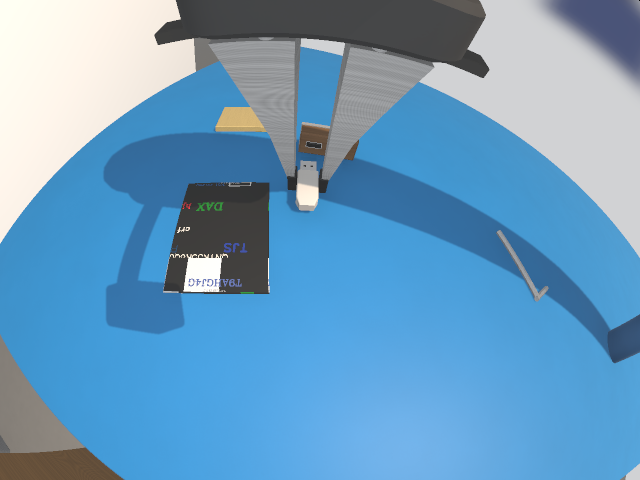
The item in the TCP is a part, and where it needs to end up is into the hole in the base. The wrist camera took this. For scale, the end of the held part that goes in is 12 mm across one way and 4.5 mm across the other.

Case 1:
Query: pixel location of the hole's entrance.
(313, 145)

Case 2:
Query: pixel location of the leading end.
(308, 162)

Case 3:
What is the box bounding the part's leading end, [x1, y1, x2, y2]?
[300, 160, 316, 165]

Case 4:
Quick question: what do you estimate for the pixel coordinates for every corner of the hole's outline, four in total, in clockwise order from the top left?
(306, 141), (321, 143), (320, 148), (306, 146)

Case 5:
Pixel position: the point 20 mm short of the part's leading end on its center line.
(307, 182)

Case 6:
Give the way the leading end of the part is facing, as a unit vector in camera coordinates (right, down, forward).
[0.01, -0.90, 0.44]

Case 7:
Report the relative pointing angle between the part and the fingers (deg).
80

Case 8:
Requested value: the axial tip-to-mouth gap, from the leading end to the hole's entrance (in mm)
23

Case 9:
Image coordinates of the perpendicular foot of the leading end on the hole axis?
(312, 161)

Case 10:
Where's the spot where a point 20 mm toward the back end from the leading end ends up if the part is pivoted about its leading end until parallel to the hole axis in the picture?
(306, 179)

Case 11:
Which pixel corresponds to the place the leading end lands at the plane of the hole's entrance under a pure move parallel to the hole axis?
(310, 146)

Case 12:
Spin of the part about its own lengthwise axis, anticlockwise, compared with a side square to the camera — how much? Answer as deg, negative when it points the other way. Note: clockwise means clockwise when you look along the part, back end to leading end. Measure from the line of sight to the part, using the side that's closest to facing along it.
-2

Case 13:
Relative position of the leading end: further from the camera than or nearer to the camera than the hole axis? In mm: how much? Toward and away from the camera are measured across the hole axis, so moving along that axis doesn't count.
2 mm further

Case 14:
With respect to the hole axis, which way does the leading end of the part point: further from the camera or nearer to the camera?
Nearer

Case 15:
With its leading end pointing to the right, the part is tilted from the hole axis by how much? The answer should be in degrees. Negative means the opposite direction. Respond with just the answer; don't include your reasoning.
-2

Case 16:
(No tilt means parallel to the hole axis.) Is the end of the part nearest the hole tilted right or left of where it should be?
left
